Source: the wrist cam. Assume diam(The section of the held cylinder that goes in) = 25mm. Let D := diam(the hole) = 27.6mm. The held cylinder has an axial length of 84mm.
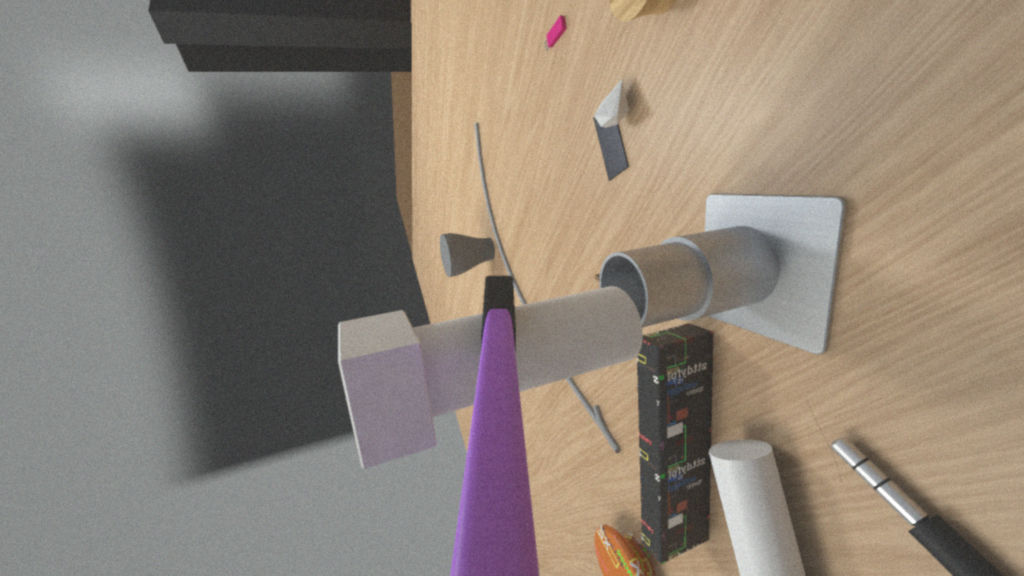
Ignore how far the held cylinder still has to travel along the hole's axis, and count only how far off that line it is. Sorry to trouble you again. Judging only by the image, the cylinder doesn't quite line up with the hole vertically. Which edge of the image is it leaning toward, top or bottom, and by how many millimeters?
Bottom, 10.6 mm
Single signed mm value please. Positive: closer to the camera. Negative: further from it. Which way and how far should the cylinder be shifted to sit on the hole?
-14.7
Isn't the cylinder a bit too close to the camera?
Yes
